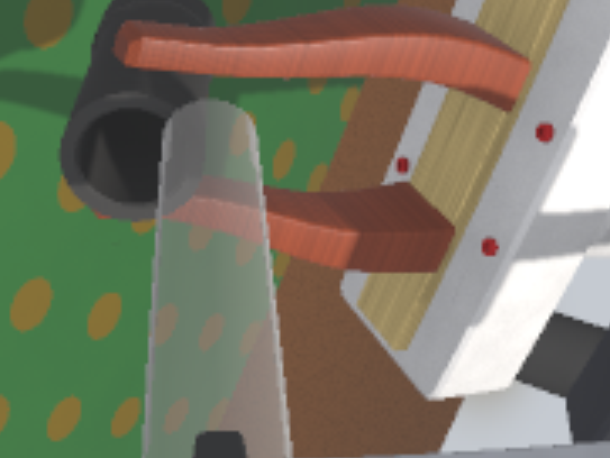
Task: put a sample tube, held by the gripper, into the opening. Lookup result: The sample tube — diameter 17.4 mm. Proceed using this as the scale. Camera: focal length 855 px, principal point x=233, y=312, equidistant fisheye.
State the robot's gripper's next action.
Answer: Swing the sample tube's back end 2° towards the camera, pivoting on its tip. Move the sample tube 1.40 cm left and 0.67 cm away from the camera. Then push it straight in.

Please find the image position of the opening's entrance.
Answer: x=131, y=159

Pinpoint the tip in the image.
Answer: x=209, y=138

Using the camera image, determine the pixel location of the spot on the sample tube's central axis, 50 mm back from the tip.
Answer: x=213, y=315

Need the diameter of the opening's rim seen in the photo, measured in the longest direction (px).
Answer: 108 px

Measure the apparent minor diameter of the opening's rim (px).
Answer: 94 px

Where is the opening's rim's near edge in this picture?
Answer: x=136, y=110

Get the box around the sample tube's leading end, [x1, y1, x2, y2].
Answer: [167, 101, 252, 174]

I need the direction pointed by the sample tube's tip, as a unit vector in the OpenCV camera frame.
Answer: [-0.03, -0.65, 0.76]

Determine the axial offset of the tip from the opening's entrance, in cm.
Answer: 0.06 cm

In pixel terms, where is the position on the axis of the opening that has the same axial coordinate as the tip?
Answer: x=131, y=161

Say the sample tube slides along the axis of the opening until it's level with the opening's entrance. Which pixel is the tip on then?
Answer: x=209, y=137
